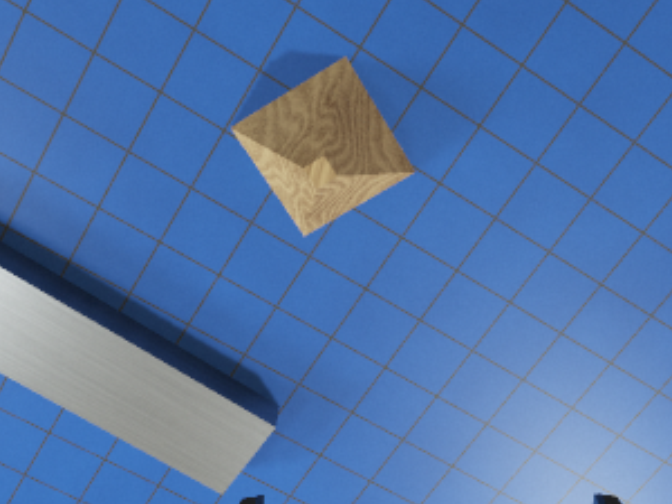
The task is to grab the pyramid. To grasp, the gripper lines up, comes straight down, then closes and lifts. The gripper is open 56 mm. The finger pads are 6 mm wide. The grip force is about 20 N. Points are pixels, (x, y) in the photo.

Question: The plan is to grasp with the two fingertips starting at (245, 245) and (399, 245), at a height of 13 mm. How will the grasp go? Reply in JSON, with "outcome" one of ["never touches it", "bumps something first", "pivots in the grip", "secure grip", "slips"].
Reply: {"outcome": "never touches it"}
